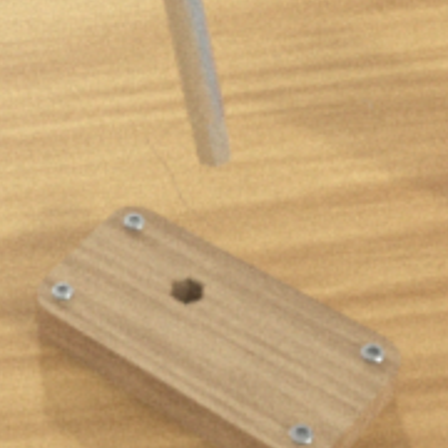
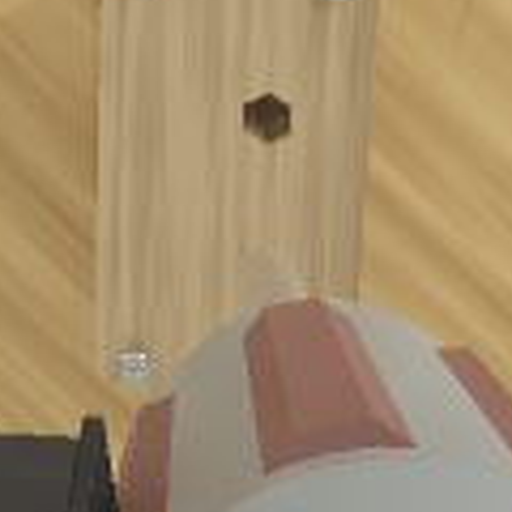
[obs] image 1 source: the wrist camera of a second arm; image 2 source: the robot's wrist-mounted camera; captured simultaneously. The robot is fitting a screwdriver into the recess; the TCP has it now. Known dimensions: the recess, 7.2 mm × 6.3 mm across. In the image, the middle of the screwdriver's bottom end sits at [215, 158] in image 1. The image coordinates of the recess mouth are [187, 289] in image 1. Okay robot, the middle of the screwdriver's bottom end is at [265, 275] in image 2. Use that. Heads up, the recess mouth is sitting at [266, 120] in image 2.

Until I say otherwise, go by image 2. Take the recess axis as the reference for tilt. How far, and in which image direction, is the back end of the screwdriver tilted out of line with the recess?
2° to the right
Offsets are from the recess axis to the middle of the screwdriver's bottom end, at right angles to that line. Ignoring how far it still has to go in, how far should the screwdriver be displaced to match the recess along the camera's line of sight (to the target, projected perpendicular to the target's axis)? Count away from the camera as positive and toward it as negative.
-3.0 mm
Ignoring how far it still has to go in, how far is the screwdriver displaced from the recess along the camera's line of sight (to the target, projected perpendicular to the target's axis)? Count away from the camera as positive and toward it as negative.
+3.0 mm
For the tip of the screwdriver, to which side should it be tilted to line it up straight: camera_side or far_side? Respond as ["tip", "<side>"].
["tip", "camera_side"]
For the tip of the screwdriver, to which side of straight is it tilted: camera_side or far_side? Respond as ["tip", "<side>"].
["tip", "far_side"]
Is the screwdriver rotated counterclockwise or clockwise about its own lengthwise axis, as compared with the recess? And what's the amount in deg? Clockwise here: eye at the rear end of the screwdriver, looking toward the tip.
5° counterclockwise
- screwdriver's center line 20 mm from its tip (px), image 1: [197, 69]
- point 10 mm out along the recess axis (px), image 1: [190, 258]
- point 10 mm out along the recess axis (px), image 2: [266, 147]
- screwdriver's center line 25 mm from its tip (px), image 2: [275, 311]
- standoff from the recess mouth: 40.9 mm
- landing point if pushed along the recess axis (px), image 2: [266, 141]
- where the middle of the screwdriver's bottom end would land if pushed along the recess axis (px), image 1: [199, 296]
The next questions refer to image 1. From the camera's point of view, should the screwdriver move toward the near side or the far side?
Toward the far side.
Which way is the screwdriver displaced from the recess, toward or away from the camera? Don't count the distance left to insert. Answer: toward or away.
toward
